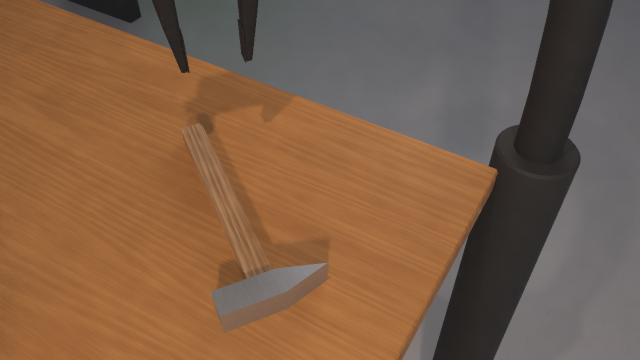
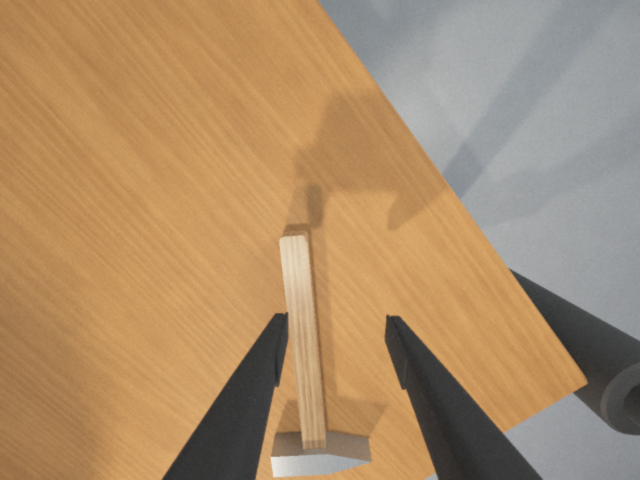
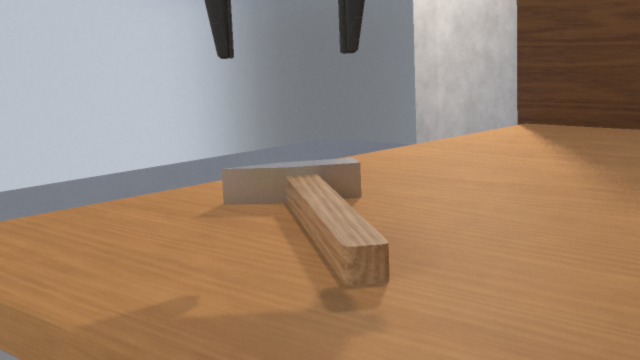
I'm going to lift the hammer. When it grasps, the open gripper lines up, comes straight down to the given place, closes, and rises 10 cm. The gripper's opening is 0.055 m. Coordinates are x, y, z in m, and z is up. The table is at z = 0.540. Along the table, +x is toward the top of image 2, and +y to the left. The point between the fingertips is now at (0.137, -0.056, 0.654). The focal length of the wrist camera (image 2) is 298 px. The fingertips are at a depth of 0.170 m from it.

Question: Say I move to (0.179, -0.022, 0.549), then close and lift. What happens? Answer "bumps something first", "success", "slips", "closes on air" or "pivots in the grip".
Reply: closes on air

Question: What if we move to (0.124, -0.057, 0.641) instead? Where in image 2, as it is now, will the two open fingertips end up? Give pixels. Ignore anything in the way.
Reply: (293, 333) and (382, 335)

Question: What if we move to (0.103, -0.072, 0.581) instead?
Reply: (318, 315) and (384, 316)

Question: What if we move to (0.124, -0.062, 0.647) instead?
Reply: (300, 337) and (391, 338)

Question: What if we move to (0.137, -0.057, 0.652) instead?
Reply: (291, 323) and (386, 325)

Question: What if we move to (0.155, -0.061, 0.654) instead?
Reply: (296, 296) and (395, 298)

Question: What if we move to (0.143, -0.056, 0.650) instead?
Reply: (289, 311) and (384, 313)

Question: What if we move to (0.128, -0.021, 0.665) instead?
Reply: (222, 350) and (323, 352)

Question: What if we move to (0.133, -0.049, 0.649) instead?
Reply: (277, 325) and (370, 327)
